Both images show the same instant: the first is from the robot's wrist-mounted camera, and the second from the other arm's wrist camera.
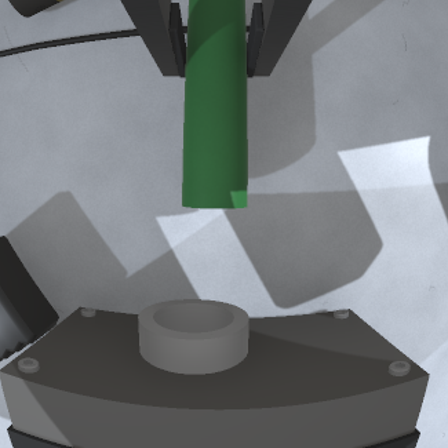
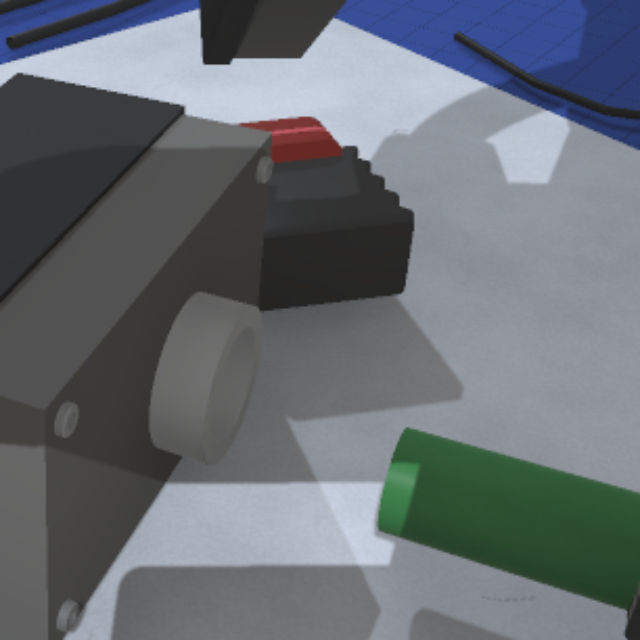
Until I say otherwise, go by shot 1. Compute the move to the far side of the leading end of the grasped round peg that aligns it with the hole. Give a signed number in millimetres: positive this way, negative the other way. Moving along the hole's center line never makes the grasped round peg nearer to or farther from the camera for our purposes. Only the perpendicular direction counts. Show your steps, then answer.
Shot 1: tip at x=214, y=206, hole at x=193, y=316
Shot 2: tip at x=394, y=479, hole at x=234, y=385
Let g be the gap along the axis, d the offset away from shot 1's camera, and s the offset to the right in shot 1
s ≈ 5.7 mm
In shot 1 it looks 30.3 mm out along the axis: 0.92 g + 0.38 d - 0.01 s = 30.3
In shot 2 it looks 7.5 mm across the axis (down is positive): 0.76 d + 0.66 s = 7.5
Solving: g = 31.0 mm, d = 4.9 mm
So: -4.9
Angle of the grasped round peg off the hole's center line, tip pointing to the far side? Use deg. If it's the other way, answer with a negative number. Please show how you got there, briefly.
If it were straight, the grasped round peg would be seen about 87° from end-on
It's seen about 86° from end-on
Its tail end leans 87 - 86 = 1° to the near side, so its tip points to the far side
So: 1
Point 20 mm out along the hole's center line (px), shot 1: x=193, y=247
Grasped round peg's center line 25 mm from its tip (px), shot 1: x=215, y=117
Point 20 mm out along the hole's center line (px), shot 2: x=344, y=417
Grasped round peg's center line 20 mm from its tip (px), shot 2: x=518, y=516
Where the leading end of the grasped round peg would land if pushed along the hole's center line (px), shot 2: x=221, y=425
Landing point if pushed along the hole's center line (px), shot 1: x=214, y=310
